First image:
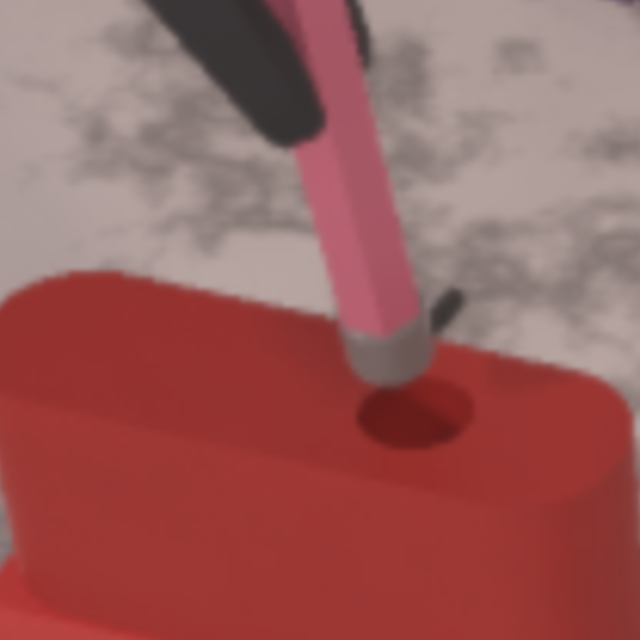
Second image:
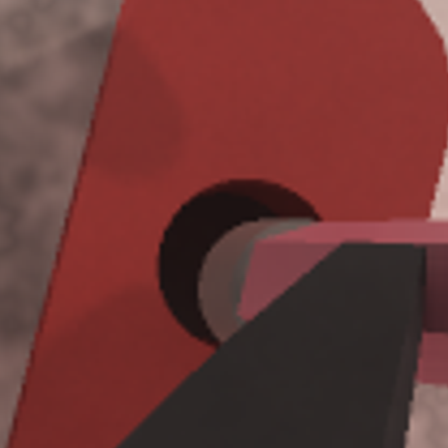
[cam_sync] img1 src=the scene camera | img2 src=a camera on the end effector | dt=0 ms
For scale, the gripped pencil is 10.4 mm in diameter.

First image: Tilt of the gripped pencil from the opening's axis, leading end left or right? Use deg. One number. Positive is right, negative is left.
+5
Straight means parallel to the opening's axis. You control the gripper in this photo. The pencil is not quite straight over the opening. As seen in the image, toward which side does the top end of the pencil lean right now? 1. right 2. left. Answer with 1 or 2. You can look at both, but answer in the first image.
2
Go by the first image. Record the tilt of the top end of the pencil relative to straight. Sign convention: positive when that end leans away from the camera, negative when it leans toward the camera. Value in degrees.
-14°
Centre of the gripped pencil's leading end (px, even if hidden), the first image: (392, 355)
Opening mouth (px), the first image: (416, 412)
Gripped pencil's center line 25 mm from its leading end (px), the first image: (355, 216)
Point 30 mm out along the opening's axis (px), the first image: (388, 205)
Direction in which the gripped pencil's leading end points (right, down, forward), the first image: [0.02, 0.51, 0.86]
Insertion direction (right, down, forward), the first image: [-0.01, 0.70, 0.71]
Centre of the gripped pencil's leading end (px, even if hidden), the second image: (261, 288)
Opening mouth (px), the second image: (247, 266)
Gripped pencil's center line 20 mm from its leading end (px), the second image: (355, 295)
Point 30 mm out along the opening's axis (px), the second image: (277, 264)
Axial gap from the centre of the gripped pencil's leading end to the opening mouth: 9 mm
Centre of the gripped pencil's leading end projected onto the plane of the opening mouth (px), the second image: (253, 288)
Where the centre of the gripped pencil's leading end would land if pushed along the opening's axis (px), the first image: (400, 414)
